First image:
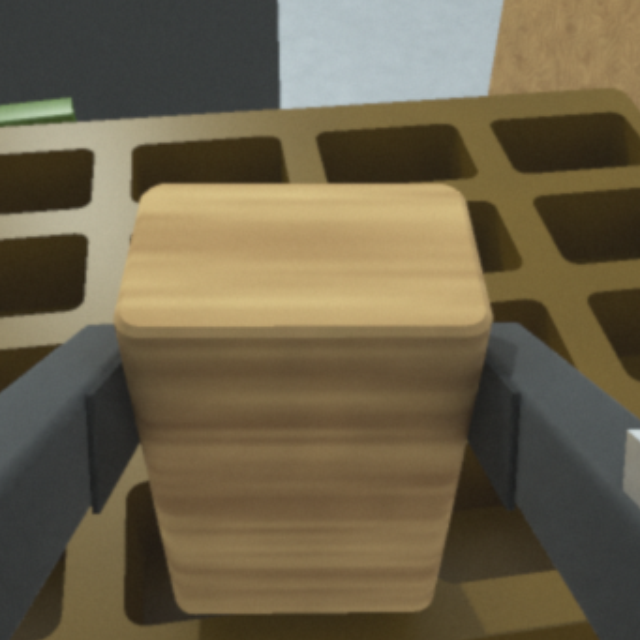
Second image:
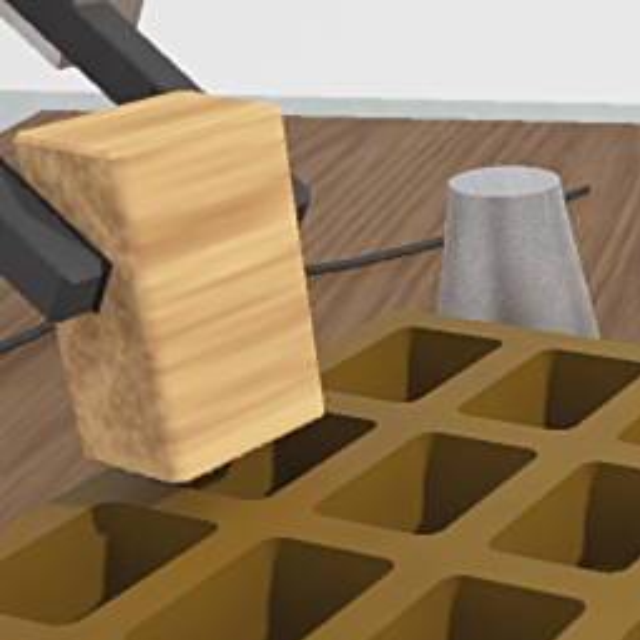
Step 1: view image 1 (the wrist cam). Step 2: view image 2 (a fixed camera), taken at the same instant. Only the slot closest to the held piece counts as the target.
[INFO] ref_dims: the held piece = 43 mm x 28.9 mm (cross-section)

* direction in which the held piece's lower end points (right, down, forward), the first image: [-0.02, 0.71, 0.70]
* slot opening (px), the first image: [245, 536]
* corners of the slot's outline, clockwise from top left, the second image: [140, 478], [272, 401], [384, 422], [260, 503]

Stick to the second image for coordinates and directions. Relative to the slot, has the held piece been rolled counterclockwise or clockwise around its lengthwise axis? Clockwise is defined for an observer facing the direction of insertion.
clockwise

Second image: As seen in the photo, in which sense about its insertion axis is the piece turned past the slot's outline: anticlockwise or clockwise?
clockwise
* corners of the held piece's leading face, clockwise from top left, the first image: [194, 475], [413, 473], [429, 608], [180, 611]
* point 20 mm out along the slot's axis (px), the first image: [239, 472]
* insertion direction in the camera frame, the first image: [-0.02, 0.71, 0.70]

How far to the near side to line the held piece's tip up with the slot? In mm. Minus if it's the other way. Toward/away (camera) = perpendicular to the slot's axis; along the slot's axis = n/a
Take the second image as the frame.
-4

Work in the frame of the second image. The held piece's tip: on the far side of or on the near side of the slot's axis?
near side
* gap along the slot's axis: 6 mm
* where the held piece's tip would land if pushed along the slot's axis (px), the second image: [213, 463]
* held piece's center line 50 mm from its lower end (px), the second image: [165, 200]
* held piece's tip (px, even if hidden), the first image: [304, 538]
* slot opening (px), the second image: [266, 449]
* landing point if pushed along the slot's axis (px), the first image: [304, 557]
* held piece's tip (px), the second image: [208, 435]

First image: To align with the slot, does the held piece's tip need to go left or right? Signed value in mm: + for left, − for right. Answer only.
11

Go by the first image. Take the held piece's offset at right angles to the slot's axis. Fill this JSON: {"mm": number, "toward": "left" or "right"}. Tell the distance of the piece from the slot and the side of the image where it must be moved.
{"mm": 11, "toward": "left"}
